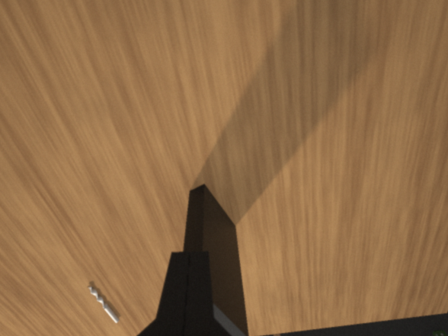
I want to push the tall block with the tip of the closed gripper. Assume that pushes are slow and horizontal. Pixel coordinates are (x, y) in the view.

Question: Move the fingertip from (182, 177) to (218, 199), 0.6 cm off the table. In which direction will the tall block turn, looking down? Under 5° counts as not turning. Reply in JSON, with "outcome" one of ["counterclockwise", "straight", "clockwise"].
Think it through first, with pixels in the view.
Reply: In the view, it goes mostly right.
The center of mass is at (214, 253). Projected to the push's height, it's at (213, 214).
The push's line passes above the center of mass.
Pushing right, above the center of mass, turns it clockwise.
Answer: {"outcome": "clockwise"}
